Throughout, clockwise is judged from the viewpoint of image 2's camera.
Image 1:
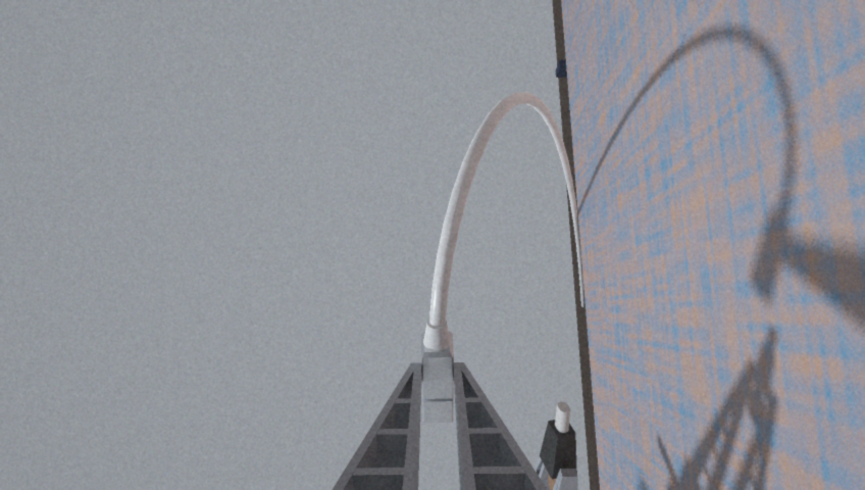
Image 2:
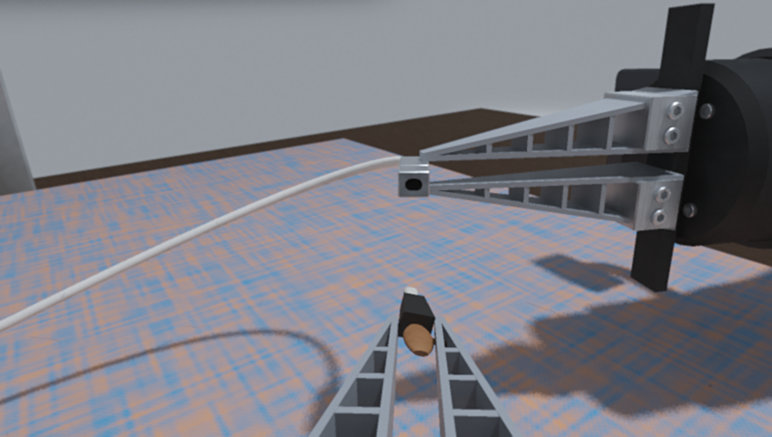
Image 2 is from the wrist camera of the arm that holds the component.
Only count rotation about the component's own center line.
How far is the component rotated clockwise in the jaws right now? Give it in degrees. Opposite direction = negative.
13

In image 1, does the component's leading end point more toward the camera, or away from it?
Toward

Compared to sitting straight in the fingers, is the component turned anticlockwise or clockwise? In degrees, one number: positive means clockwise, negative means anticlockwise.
13
